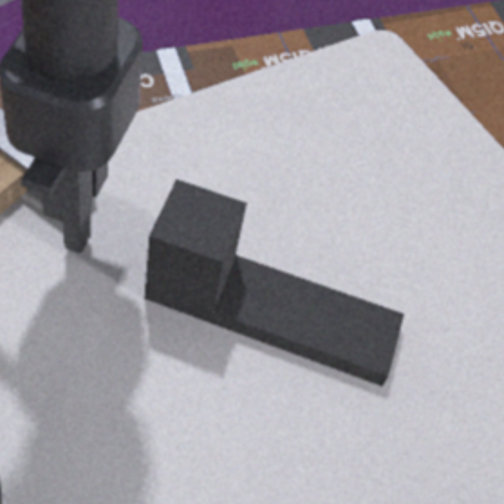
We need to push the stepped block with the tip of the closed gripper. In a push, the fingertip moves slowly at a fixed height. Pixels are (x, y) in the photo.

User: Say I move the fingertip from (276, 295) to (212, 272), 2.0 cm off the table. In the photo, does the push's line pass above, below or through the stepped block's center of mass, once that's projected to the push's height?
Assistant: Through it

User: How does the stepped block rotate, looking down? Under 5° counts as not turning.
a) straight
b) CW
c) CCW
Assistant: a
